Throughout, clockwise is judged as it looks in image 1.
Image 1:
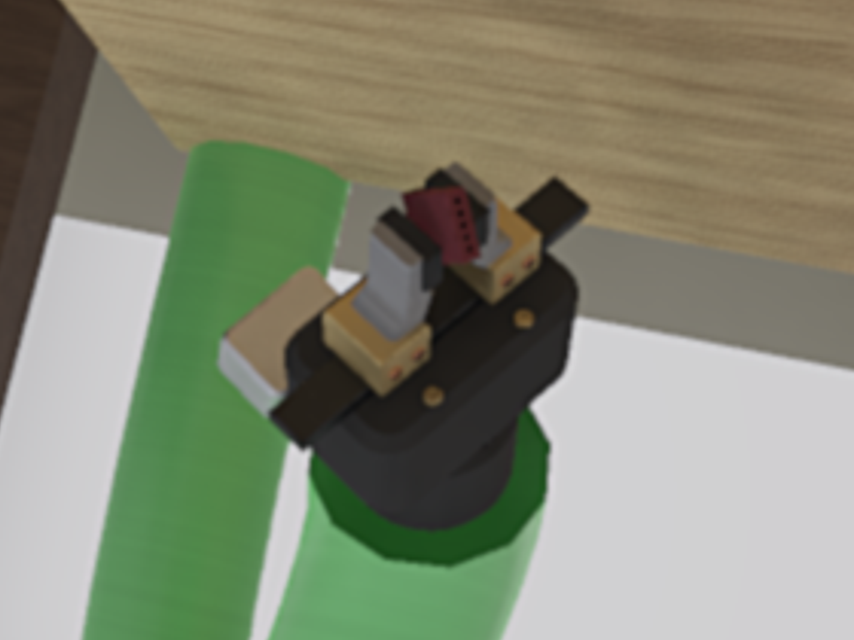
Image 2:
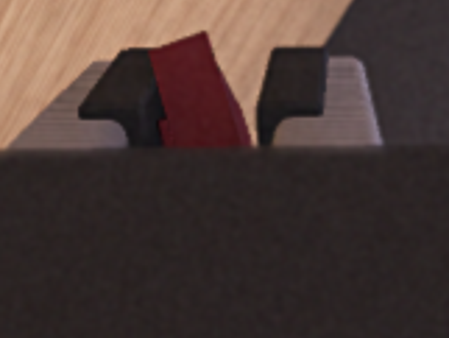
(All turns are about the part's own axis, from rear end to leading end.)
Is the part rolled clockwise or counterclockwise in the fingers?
Clockwise

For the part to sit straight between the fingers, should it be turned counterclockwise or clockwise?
Counterclockwise
